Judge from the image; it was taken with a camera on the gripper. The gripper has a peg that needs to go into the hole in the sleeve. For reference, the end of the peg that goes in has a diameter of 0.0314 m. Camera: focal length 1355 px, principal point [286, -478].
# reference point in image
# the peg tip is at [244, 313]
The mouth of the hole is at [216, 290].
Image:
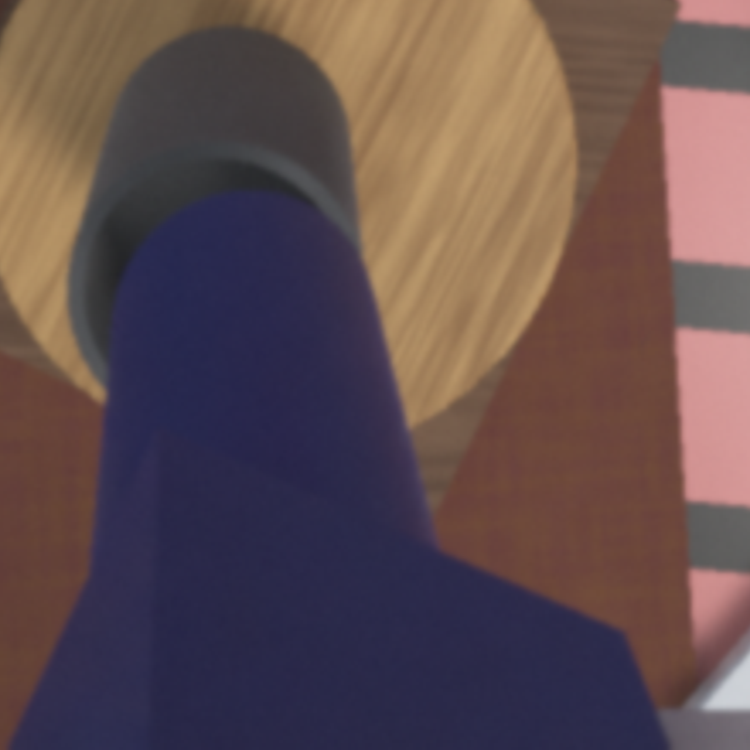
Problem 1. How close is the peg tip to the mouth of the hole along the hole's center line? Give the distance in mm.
15.0 mm
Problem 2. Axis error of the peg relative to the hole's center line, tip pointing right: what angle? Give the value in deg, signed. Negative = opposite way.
-4
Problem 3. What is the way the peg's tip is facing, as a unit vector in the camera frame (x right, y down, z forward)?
[-0.07, 0.02, 1.00]
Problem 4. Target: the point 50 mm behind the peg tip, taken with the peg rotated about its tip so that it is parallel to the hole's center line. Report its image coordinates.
[226, 667]
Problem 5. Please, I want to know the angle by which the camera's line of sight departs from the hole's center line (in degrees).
30 deg
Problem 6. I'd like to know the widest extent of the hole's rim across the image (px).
266 px
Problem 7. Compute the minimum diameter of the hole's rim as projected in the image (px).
263 px
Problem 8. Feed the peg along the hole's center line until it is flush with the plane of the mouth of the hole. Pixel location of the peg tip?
[248, 246]
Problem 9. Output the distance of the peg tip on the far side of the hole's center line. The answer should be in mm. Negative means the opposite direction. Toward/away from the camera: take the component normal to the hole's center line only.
-6.1
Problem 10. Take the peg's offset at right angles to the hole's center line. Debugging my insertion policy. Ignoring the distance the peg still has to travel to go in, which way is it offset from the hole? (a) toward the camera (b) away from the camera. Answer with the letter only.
a
